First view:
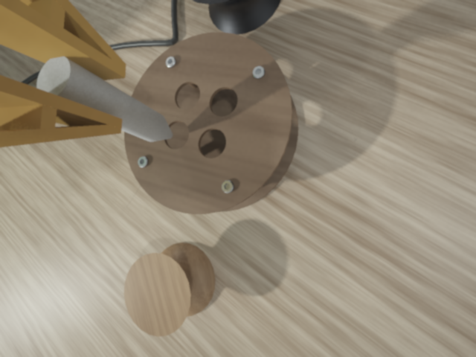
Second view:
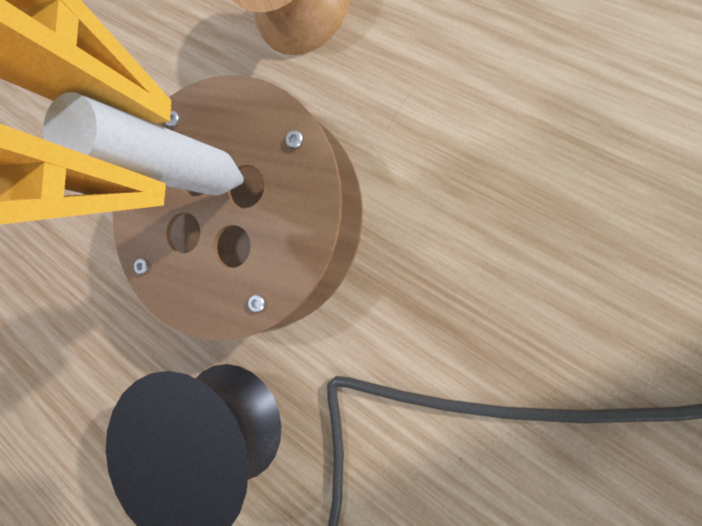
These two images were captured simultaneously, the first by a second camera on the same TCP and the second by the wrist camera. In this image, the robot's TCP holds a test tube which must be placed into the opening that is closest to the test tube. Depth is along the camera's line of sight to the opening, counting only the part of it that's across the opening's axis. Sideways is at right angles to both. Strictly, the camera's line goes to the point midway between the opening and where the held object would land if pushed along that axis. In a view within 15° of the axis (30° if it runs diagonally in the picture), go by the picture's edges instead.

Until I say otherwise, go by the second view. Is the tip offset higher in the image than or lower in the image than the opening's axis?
Higher
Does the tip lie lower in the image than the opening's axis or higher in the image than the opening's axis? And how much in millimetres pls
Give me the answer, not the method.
1.2 mm higher
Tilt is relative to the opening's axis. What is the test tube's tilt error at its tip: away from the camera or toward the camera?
The tip is off by 2° away from the camera.
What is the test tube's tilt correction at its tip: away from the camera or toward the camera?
The tip needs 2° toward the camera.
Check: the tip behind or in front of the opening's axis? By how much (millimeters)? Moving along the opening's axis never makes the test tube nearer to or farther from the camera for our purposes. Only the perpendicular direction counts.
0.1 mm in front
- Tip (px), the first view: (169, 135)
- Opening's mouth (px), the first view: (176, 134)
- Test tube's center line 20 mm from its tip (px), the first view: (135, 118)
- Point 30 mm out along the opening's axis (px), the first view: (122, 112)
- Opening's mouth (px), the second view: (245, 186)
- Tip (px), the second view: (239, 179)
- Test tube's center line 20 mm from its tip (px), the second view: (189, 164)
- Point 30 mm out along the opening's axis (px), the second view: (165, 156)
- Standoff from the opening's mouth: 3.8 mm
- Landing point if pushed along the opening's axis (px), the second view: (246, 182)
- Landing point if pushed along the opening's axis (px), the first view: (175, 137)
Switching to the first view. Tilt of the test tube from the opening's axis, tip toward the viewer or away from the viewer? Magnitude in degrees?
2 deg toward
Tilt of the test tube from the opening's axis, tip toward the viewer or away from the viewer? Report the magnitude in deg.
2 deg toward
